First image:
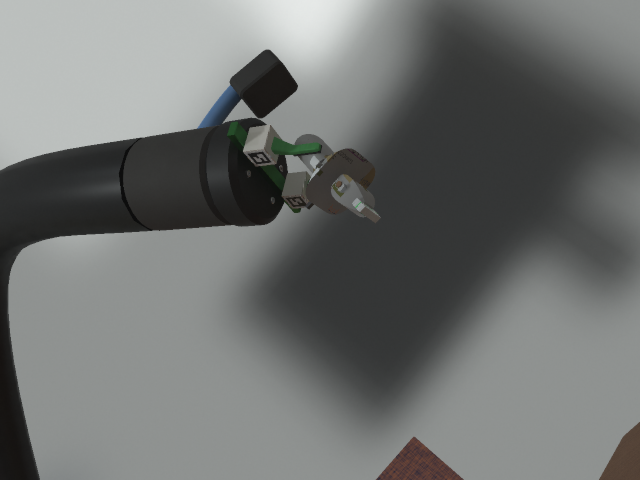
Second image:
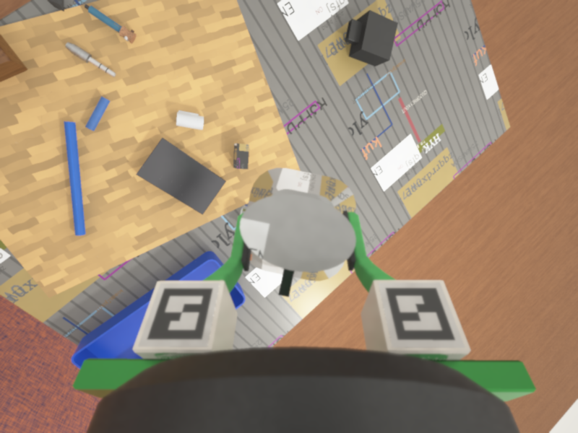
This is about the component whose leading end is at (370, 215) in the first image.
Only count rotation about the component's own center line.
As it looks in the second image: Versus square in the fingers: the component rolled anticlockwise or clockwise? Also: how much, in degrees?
Clockwise, 12°

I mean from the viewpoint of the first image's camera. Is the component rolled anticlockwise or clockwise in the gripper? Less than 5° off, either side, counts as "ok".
Anticlockwise

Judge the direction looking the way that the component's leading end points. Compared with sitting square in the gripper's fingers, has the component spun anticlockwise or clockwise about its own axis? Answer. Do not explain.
Clockwise
